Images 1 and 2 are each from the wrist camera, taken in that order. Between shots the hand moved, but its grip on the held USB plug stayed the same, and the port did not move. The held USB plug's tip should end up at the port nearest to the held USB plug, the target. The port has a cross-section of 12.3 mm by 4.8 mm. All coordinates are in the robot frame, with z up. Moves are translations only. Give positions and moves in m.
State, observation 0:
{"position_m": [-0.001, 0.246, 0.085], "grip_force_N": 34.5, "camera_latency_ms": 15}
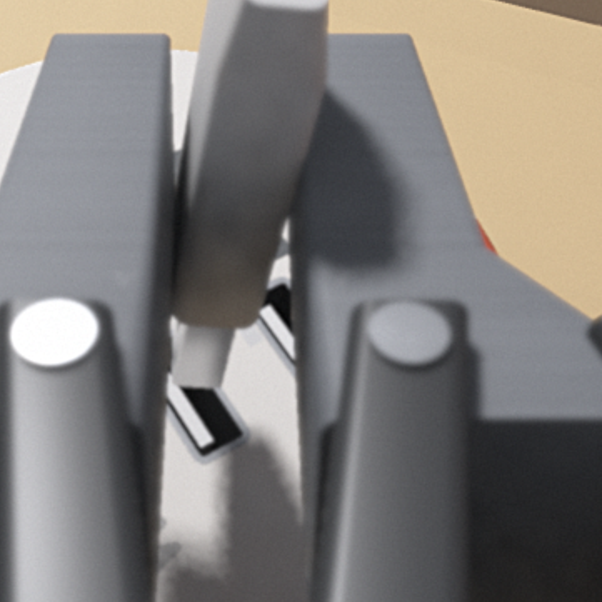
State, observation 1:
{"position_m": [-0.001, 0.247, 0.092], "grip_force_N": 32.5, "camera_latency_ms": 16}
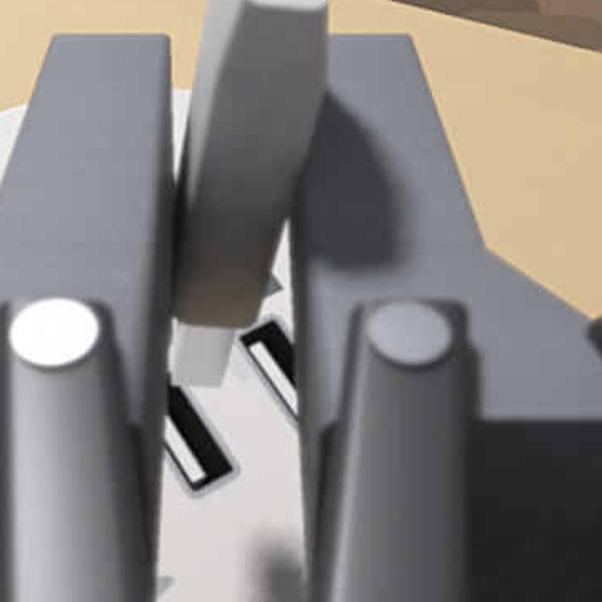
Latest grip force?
32.5 N

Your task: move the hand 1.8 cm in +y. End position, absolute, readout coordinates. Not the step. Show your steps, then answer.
Now at [-0.001, 0.247, 0.092]
Move by [0.000, 0.018, 0.000]
x: -0.001 + 0.000 = -0.001
y: 0.247 + 0.018 = 0.265
z: 0.092 + 0.000 = 0.092
So: [-0.001, 0.265, 0.092]

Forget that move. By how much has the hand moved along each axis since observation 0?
[0.000, 0.001, 0.007]
